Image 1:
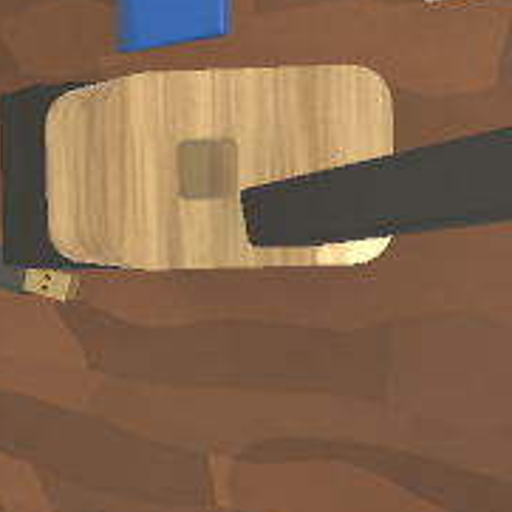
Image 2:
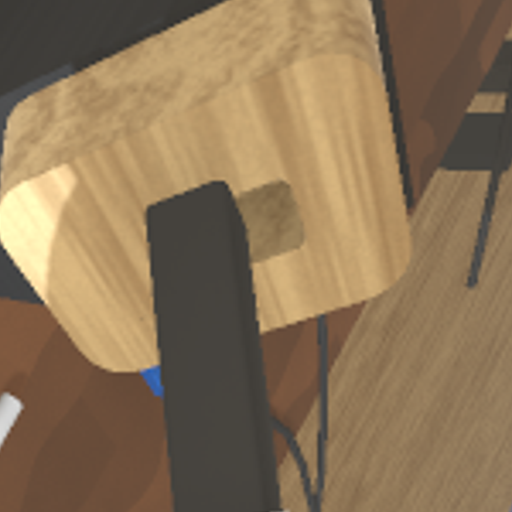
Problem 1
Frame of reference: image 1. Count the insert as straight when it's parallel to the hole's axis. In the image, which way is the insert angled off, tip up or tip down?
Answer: Tip down
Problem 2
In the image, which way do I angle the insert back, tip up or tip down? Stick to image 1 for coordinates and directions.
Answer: Tip up
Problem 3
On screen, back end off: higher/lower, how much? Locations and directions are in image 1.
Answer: Higher, 10.9°
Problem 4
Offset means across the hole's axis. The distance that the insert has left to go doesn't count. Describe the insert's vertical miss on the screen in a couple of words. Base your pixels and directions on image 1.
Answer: Too far down
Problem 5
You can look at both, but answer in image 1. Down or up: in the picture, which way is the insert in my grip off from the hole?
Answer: down
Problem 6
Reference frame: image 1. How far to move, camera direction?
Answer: 5.4 mm toward the camera.
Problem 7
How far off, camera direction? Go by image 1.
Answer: 5.4 mm too far from the camera.
